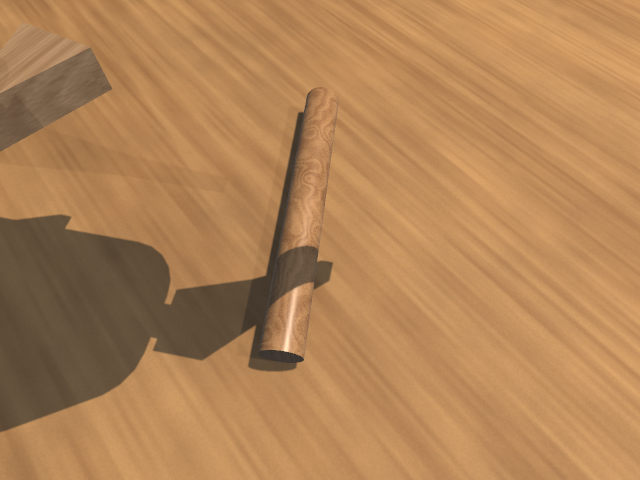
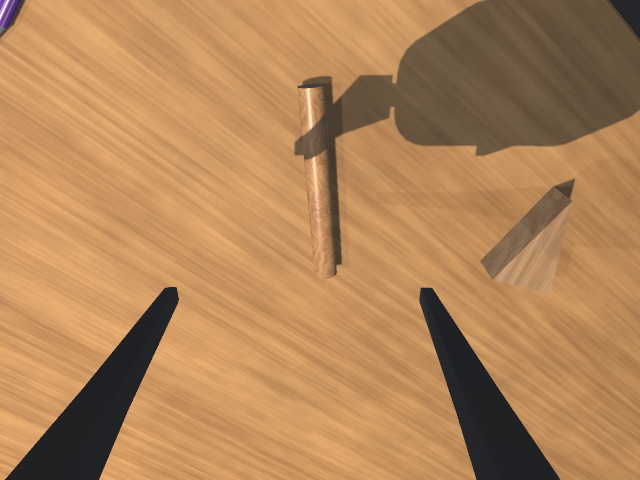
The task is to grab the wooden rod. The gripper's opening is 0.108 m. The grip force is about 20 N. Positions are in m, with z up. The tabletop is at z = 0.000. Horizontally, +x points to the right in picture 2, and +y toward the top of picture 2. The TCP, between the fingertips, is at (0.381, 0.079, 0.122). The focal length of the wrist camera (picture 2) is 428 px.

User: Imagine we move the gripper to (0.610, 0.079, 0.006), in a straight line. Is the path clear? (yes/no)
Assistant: no
